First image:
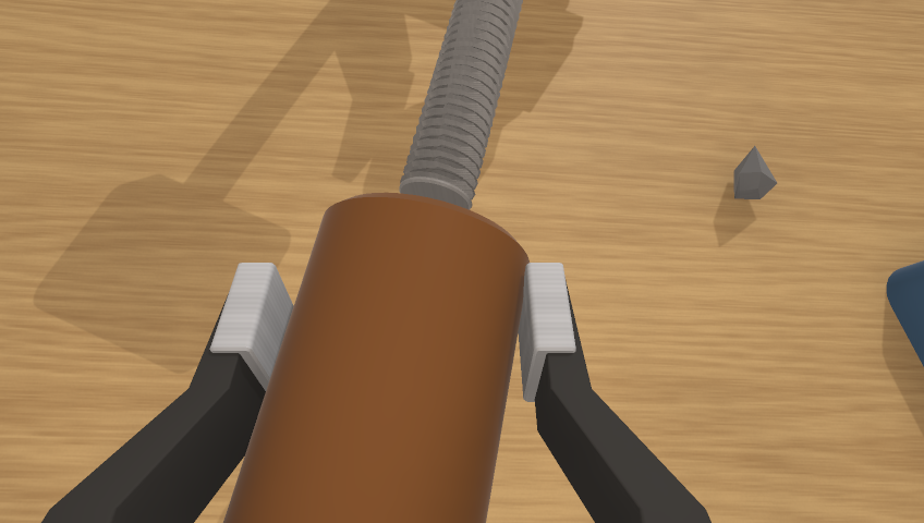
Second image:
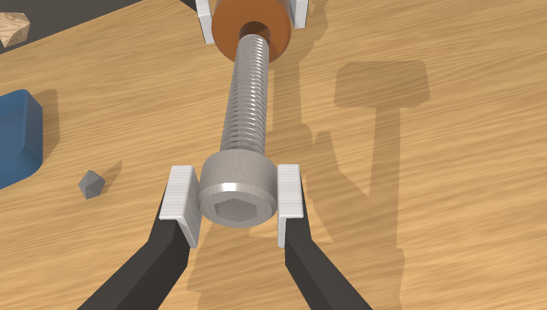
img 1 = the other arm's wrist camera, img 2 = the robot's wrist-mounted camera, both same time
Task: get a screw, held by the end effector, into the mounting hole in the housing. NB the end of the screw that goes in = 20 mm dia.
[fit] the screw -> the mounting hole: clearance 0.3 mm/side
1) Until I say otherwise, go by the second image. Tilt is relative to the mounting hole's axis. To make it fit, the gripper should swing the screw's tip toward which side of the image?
Left
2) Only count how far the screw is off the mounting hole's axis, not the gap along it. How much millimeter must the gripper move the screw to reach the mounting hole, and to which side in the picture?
0.7 mm to the right
